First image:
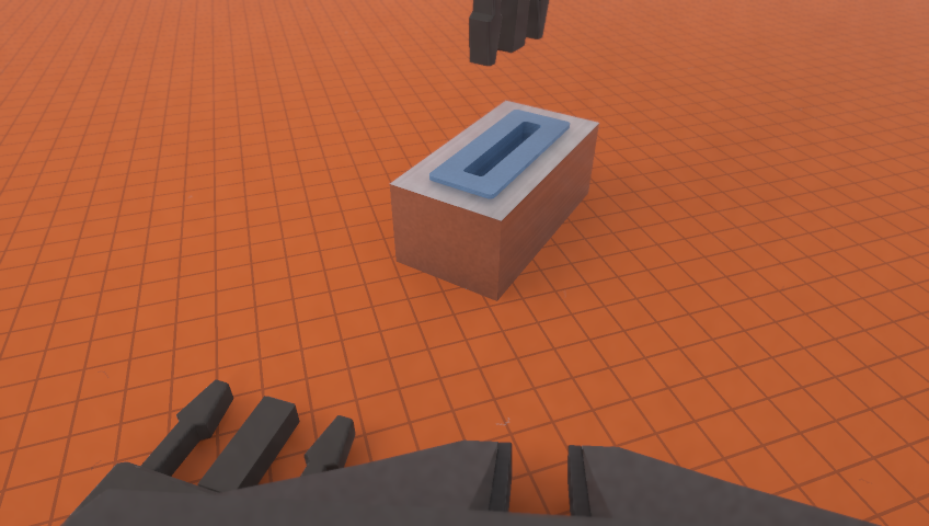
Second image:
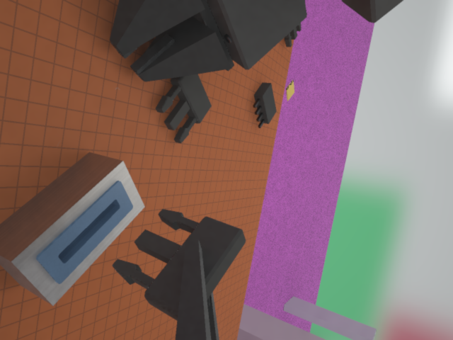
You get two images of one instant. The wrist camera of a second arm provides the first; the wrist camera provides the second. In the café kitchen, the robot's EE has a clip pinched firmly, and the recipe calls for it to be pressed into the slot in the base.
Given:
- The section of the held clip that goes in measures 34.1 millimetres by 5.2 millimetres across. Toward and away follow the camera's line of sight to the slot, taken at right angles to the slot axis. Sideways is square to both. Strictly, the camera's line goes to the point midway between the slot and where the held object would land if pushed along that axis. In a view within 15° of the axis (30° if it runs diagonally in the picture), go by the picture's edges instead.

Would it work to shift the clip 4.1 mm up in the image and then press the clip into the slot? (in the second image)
Not yet. That move goes the wrong way. Tilt the clip's back end 2.7° up in the image and 2.9° farther from the camera, pivoting on its leading end. Roll it 2.8° clockwise, as seen from its back end. Move the clip 4.1 mm down in the image. Then push it straight in.

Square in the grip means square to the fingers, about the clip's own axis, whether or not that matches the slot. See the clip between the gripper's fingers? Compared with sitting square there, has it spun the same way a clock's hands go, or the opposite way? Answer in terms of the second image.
It has spun the opposite way to a clock's hands, by 3.0°.
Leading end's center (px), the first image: (508, 48)
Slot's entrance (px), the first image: (505, 146)
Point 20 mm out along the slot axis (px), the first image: (508, 72)
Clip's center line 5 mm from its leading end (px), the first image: (510, 26)
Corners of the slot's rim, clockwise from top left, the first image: (461, 171), (524, 120), (542, 125), (482, 177)
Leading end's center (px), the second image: (141, 239)
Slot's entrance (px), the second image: (91, 229)
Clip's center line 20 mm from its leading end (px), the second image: (177, 256)
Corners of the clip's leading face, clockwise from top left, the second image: (162, 208), (167, 216), (117, 272), (111, 265)
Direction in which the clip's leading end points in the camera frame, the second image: [-0.81, -0.22, 0.54]
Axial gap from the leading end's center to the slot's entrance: 27.2 mm
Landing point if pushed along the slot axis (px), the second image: (96, 221)
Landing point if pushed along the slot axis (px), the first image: (503, 153)

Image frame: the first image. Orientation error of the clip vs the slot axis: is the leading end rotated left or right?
Left

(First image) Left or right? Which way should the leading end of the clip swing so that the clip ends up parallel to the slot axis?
Right
